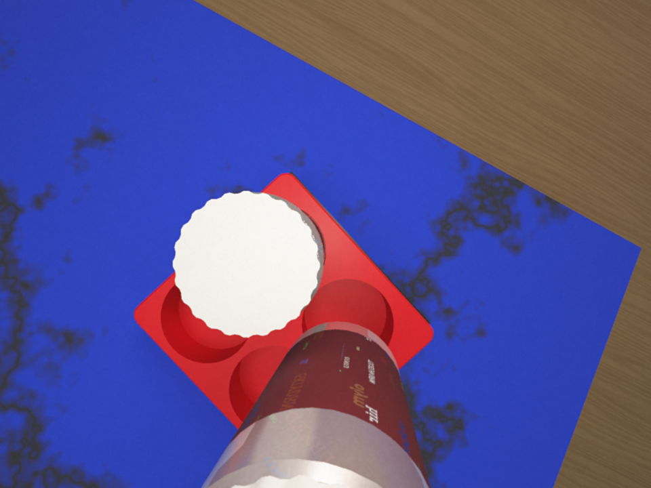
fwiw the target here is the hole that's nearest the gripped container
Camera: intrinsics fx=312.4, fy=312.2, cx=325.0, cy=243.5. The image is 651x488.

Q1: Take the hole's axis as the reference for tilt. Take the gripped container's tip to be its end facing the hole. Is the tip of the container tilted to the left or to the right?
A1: The tip is tilted to the right.

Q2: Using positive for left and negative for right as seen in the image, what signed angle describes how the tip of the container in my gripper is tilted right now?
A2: -6°

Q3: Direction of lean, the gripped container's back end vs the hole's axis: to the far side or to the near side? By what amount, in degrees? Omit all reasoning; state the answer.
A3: Near side, 2°

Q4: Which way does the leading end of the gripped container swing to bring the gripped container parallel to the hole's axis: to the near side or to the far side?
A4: Near side

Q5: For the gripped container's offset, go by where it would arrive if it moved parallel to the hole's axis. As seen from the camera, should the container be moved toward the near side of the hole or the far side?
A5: near

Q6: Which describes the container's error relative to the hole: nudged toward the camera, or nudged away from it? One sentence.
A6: It's nudged away from the camera.

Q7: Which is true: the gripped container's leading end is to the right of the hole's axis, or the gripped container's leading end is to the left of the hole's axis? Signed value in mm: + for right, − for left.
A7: -8.7

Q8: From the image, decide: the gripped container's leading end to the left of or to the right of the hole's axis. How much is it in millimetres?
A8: Left, 8.7 mm

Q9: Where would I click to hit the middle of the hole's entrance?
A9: (347, 324)

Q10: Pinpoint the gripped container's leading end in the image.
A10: (340, 378)

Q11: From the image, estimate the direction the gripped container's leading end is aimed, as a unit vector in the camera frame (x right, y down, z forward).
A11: [0.12, -0.03, 0.99]

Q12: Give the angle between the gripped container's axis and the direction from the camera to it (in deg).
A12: 25°

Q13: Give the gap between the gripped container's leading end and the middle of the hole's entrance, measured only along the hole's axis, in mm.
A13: 47.8 mm

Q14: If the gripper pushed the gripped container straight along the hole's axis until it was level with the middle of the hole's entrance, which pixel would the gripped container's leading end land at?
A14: (336, 342)
